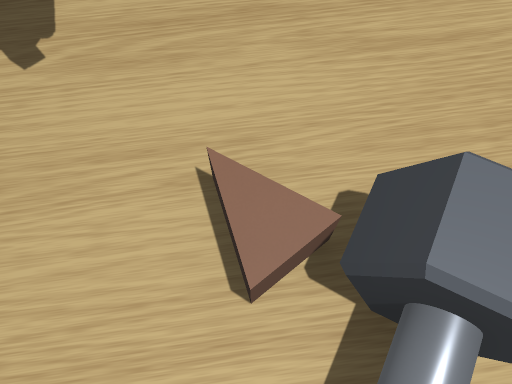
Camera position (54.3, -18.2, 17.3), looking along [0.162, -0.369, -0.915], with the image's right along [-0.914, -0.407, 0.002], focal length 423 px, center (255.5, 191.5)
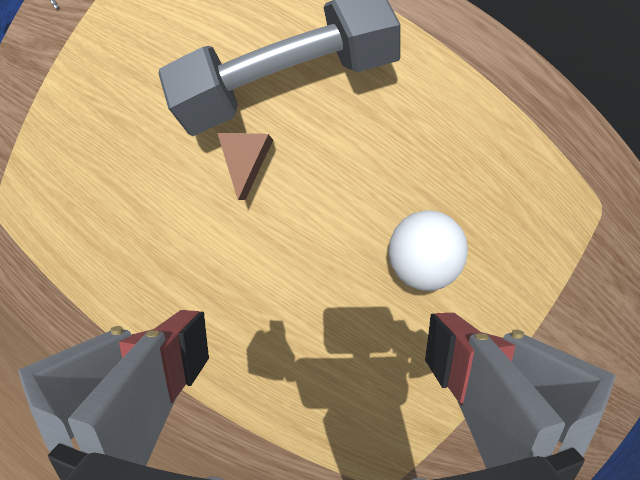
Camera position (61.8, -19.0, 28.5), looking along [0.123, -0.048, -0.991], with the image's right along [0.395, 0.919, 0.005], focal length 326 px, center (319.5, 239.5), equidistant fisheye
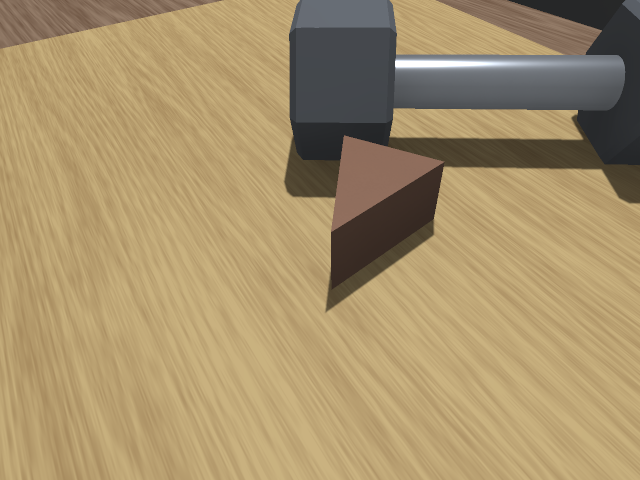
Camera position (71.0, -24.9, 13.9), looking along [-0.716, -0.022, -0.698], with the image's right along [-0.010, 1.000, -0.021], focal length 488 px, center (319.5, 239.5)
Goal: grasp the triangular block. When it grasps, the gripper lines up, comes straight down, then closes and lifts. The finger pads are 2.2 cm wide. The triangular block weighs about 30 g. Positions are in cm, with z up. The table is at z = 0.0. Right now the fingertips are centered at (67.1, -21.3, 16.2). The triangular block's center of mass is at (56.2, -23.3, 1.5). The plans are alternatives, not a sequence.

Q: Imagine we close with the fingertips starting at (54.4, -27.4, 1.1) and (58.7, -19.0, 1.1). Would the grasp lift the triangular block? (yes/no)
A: yes

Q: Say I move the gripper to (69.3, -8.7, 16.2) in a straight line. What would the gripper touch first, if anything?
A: Nothing

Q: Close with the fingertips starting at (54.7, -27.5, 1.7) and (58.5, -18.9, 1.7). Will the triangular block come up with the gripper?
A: Yes.

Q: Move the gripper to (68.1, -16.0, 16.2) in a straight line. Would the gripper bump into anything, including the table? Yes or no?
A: No

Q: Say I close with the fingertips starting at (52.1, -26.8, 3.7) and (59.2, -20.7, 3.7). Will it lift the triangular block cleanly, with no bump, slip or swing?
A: No.

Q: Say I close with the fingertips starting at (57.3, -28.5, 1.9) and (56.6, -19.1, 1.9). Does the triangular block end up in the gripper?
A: Yes.

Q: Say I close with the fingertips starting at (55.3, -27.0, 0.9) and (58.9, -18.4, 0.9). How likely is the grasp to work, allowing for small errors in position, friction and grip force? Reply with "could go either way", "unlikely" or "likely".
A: likely

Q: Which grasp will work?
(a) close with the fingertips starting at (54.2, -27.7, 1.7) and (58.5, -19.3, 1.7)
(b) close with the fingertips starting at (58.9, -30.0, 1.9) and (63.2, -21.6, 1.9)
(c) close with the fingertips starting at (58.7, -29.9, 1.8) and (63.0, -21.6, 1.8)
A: (a)
